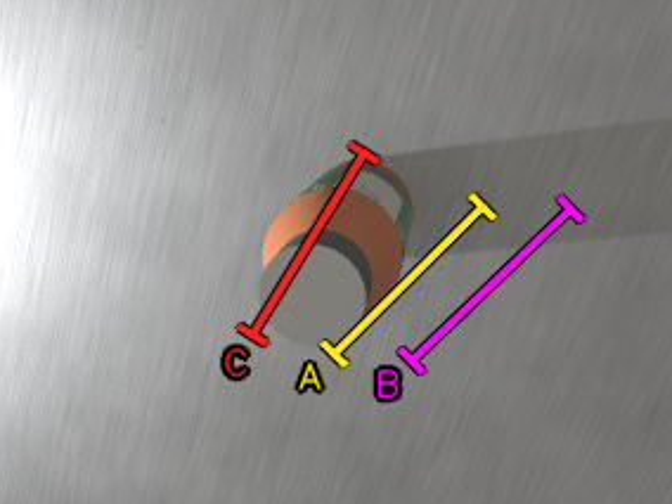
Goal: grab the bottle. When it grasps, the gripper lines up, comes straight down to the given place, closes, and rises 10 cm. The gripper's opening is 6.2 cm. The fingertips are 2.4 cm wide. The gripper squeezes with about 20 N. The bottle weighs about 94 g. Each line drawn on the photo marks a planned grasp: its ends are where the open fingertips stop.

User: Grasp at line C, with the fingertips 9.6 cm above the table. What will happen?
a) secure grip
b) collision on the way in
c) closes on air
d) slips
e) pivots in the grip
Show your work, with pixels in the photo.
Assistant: Open fingertips: (252, 335) and (363, 153)
Way in: clear.
The fingers overlap it by 1.6 cm from their tips.
Width at the pads: 2.8 cm
Once gripped, the pads press on it head-on.
Weight: about 94 g
Center of mass: (344, 240), 0.7 cm horizontally from the middle of where it's gripped
The pads can hold that.
Answer: a
